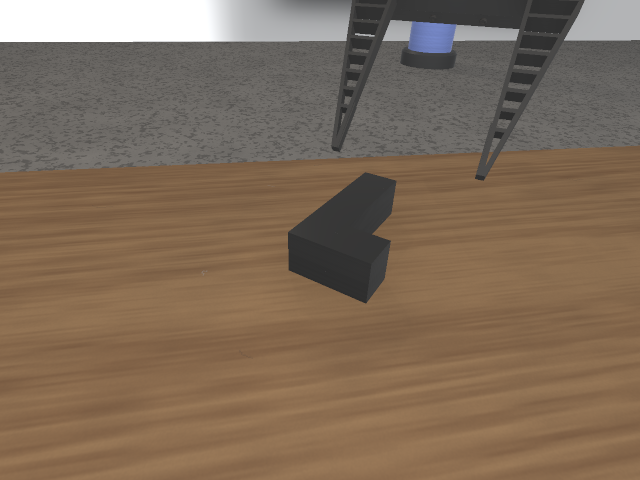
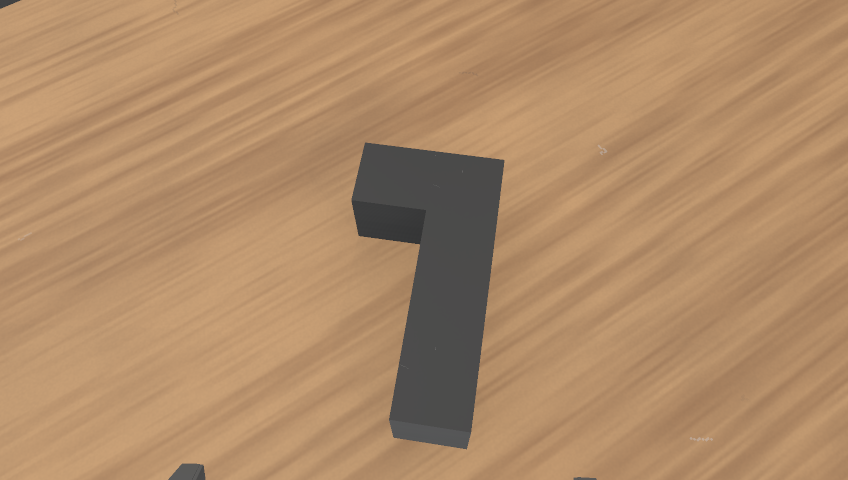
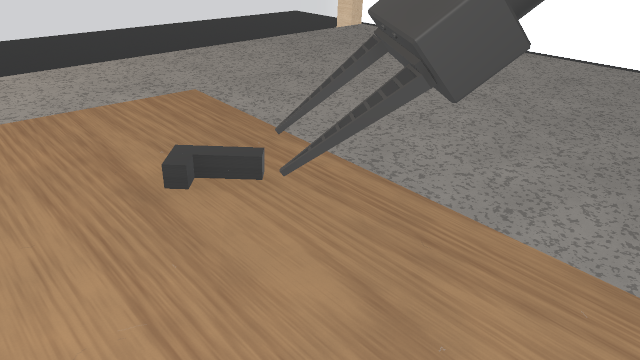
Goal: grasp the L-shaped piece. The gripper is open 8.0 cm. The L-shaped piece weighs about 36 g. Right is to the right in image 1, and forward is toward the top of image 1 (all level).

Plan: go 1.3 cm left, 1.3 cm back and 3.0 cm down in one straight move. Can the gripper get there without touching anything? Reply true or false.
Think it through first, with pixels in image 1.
Path of the gripper's tip: [403, 162] to [376, 218]
Height above the table: 2.7 cm to -0.4 cm
After 2.9 cm, a finger hits the table at [315, 194].
Answer: false
